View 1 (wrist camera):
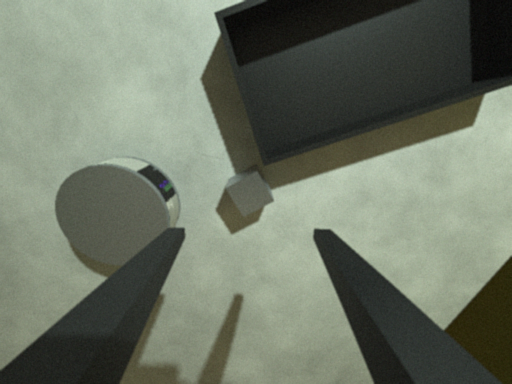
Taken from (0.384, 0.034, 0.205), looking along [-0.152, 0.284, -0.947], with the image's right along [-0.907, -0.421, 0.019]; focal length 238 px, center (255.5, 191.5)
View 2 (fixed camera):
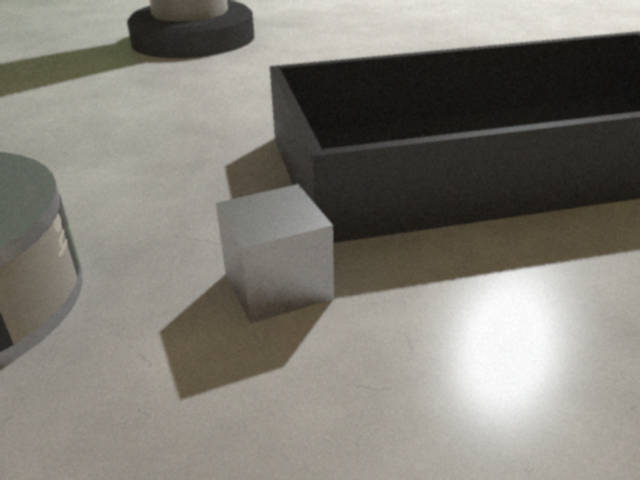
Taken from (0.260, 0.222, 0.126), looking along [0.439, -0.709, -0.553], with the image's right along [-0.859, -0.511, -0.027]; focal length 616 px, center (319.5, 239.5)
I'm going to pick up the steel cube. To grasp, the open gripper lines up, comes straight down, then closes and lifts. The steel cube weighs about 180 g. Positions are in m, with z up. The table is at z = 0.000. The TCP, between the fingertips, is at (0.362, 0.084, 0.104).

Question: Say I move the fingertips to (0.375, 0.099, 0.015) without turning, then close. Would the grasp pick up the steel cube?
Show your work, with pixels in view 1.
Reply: Open fingertips: (192, 188) and (265, 189)
Their height above the table: 0.015 m
Way in: a finger hits the steel cube at (269, 191).
Answer: No
